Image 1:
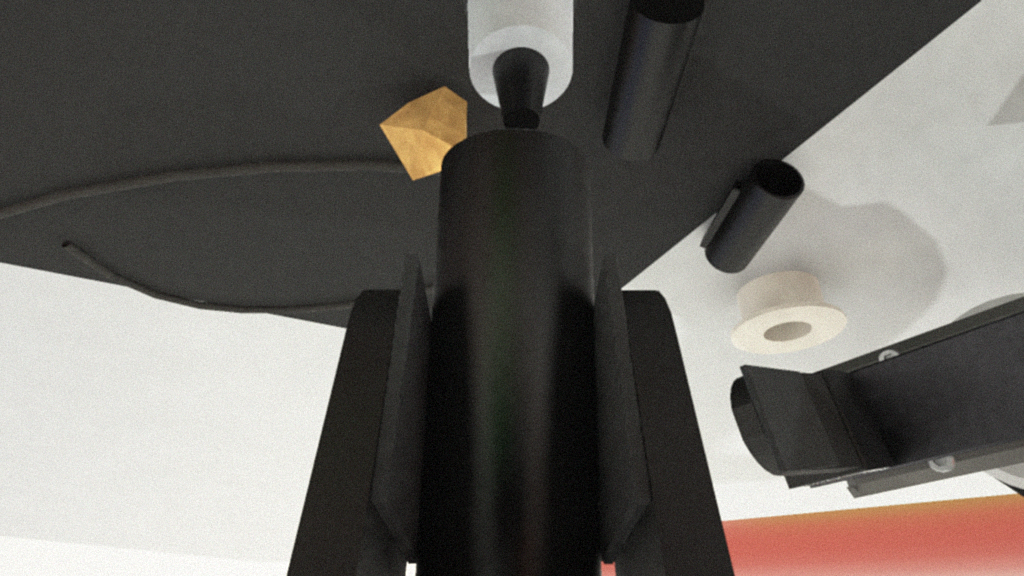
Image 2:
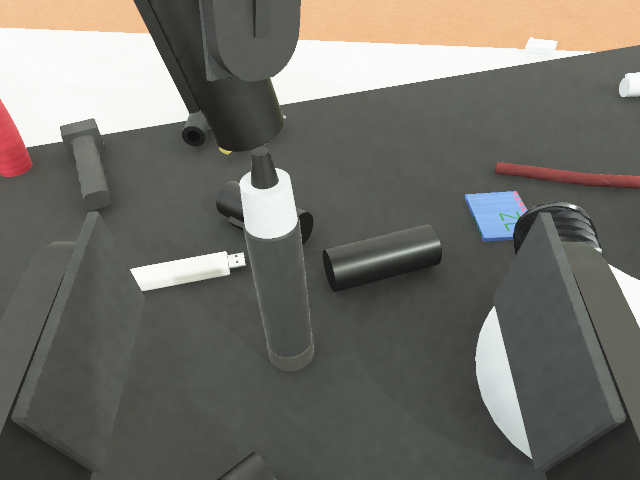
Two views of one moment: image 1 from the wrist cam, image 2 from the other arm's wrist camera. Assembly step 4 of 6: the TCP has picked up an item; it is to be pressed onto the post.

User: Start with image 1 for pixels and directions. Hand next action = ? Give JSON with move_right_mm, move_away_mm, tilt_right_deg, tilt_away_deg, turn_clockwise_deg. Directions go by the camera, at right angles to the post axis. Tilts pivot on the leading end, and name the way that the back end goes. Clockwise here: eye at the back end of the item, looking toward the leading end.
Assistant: {"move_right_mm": 0.7, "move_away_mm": -1.4, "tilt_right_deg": 1, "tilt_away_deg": -12, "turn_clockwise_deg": 0}

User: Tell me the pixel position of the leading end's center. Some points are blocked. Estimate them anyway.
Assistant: [515, 169]

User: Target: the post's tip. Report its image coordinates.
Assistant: [521, 121]

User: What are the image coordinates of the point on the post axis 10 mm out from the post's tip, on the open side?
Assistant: [522, 187]

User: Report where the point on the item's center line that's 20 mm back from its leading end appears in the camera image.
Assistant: [512, 341]

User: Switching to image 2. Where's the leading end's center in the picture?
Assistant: [249, 129]

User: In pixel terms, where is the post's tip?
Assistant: [260, 151]

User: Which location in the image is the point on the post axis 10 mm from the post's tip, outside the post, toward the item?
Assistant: [254, 113]

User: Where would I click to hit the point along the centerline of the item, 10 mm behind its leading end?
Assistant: [234, 91]

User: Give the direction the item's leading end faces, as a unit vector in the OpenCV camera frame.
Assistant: [0.23, 0.65, 0.72]

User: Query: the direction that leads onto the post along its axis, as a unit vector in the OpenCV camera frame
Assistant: [0.06, 0.76, 0.65]

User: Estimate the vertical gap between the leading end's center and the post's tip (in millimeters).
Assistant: 6.2

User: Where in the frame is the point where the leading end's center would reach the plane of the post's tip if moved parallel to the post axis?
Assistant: [253, 152]

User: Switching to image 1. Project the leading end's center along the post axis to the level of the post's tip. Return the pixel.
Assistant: [515, 130]
